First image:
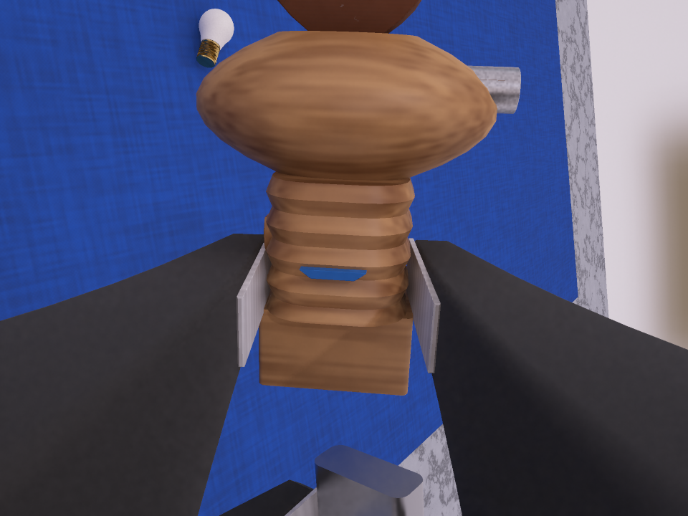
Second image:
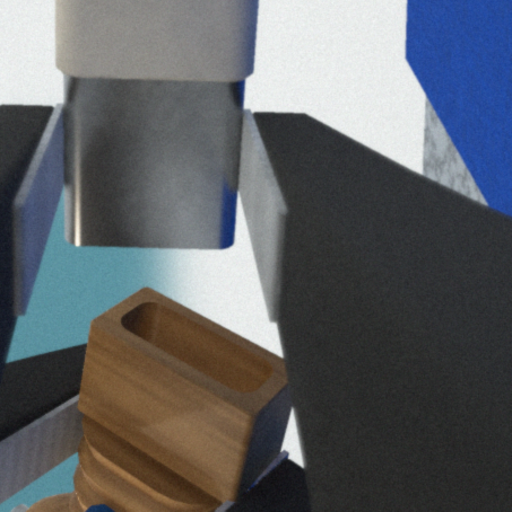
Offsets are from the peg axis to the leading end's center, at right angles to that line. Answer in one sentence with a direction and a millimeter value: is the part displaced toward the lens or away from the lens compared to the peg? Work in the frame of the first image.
It is displaced 6 mm away from the lens.
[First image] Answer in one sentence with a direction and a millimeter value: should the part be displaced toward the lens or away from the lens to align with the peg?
It should be displaced 6 mm toward the lens.
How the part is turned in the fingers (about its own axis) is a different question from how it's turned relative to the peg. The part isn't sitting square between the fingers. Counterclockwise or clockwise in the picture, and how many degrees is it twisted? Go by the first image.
Clockwise, 4.6°
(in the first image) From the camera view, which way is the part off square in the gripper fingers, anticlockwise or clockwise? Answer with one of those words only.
clockwise
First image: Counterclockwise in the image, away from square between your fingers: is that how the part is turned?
No
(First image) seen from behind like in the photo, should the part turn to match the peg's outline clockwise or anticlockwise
clockwise
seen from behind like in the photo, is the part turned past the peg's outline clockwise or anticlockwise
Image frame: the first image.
anticlockwise
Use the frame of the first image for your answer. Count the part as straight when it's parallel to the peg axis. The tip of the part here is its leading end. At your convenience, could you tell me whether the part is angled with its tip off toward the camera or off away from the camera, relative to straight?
Away
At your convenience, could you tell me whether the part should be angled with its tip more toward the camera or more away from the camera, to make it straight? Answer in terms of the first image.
Toward
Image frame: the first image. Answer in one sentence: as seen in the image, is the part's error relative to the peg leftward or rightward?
Its error is leftward.
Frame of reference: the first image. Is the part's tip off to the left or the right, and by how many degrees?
The left, 5.3°
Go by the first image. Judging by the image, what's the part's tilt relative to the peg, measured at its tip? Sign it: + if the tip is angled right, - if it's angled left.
-5.3°
